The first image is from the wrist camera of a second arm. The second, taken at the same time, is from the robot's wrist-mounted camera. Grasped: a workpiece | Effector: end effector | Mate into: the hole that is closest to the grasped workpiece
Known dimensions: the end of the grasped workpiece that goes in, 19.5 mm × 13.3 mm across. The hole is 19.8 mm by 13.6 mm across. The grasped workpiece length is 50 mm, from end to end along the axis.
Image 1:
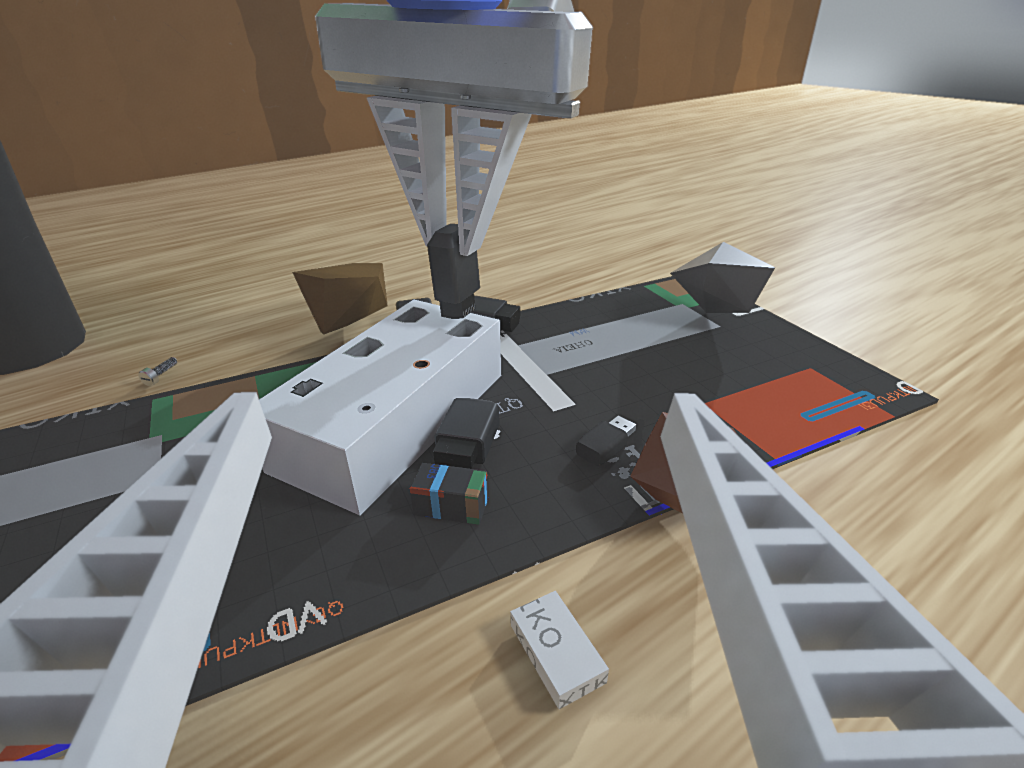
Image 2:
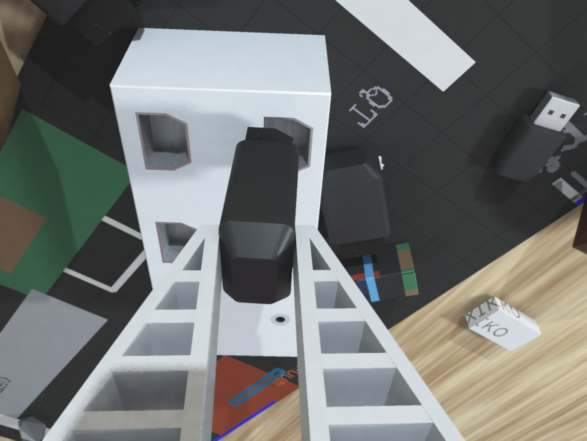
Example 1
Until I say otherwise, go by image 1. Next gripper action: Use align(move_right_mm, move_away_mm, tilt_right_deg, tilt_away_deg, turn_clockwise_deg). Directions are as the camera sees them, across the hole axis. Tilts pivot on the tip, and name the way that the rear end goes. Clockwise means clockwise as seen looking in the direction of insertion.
align(2.8, -5.2, 2, -1, 0)
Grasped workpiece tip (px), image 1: (459, 312)
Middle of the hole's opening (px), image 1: (465, 328)
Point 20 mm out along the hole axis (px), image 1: (463, 297)
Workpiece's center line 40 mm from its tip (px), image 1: (452, 245)
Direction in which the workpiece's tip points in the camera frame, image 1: [0.06, 0.84, 0.54]
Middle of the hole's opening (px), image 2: (287, 147)
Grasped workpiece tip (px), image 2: (270, 155)
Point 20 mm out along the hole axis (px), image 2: (287, 187)
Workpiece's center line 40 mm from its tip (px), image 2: (258, 251)
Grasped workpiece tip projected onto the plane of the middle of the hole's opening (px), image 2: (271, 139)
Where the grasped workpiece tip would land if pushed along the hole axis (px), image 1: (460, 324)
